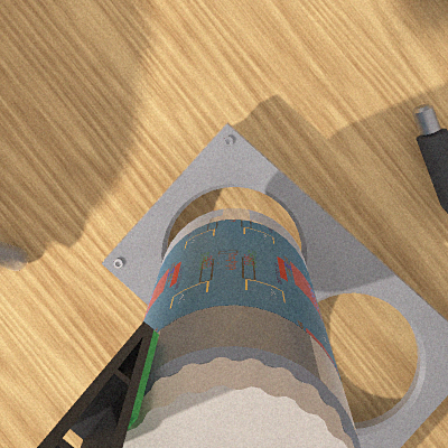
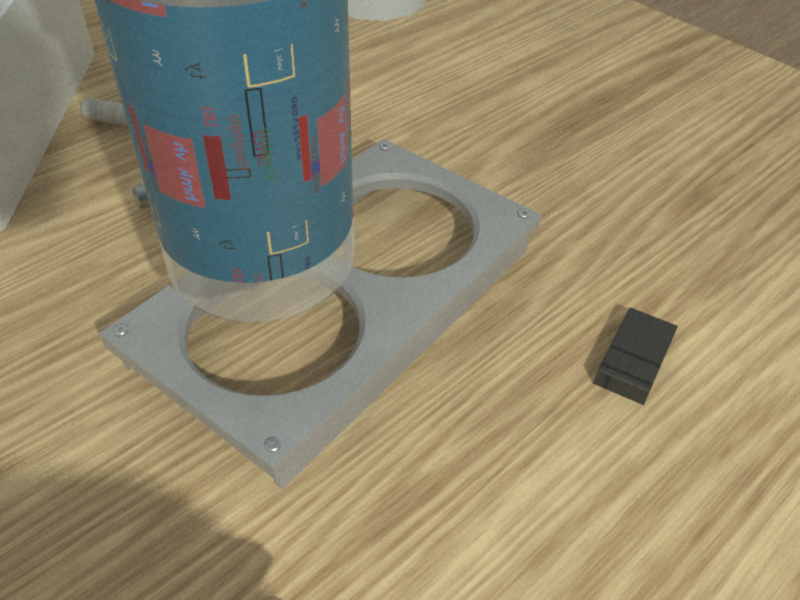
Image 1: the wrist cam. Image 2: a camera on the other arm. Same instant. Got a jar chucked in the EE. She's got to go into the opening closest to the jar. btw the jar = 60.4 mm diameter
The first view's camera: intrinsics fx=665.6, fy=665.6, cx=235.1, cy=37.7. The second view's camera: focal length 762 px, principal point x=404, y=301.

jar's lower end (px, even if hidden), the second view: x=262, y=258
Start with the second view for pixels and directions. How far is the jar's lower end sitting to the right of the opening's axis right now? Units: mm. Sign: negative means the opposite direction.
-0.4
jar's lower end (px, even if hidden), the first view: x=233, y=280
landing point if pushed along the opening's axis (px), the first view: x=234, y=255
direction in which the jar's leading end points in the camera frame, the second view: [-0.03, 0.70, 0.72]
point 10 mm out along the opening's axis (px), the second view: x=270, y=302
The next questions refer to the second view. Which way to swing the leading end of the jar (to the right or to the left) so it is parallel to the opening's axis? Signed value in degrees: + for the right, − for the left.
0
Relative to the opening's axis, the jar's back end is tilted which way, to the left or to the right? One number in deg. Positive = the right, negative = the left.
0
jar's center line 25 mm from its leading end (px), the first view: x=233, y=304
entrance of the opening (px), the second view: x=272, y=321
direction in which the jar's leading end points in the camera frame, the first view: [0.00, 0.00, 1.00]
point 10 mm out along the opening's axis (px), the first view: x=234, y=263
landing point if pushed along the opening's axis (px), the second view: x=271, y=321
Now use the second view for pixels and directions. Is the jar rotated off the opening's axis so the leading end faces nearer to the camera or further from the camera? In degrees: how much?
0°
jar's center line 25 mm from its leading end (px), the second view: x=254, y=198
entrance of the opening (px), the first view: x=234, y=256
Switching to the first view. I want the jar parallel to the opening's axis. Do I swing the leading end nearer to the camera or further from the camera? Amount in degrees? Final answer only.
0°
